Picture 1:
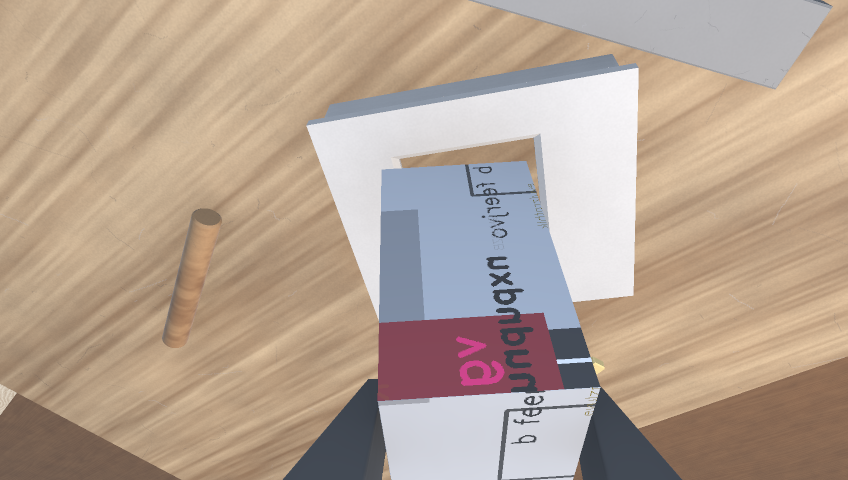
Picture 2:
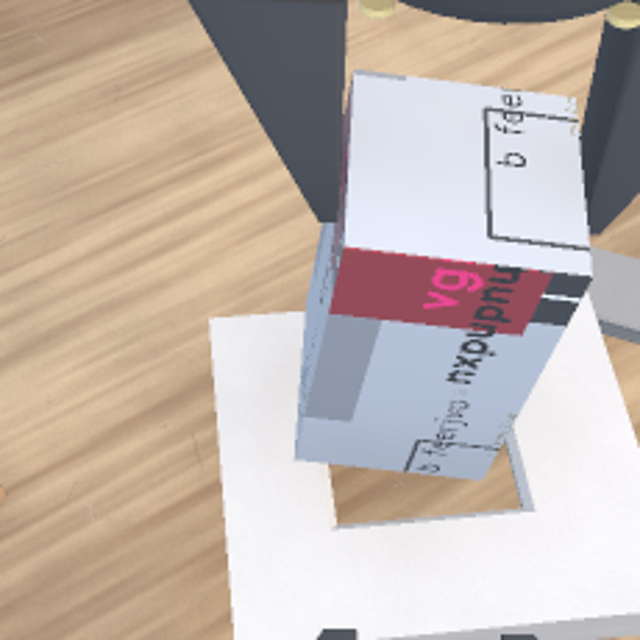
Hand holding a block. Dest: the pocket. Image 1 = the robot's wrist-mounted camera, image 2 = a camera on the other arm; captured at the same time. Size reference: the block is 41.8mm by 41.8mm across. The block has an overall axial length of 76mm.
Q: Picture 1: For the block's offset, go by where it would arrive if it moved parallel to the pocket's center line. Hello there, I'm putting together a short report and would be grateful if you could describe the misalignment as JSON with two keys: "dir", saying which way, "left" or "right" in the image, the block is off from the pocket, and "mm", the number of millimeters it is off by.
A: {"dir": "left", "mm": 6.8}

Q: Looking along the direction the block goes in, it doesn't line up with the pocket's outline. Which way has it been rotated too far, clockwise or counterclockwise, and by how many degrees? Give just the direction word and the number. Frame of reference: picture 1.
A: clockwise 10

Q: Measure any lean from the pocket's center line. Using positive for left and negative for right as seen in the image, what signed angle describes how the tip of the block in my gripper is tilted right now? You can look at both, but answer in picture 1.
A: 6°

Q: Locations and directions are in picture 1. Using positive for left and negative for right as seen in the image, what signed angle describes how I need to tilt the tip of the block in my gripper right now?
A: -6°

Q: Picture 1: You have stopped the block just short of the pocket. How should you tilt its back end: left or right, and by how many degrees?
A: Left, 6°

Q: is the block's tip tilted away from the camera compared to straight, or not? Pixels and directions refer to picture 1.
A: no

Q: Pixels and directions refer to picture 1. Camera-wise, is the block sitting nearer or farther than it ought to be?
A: nearer
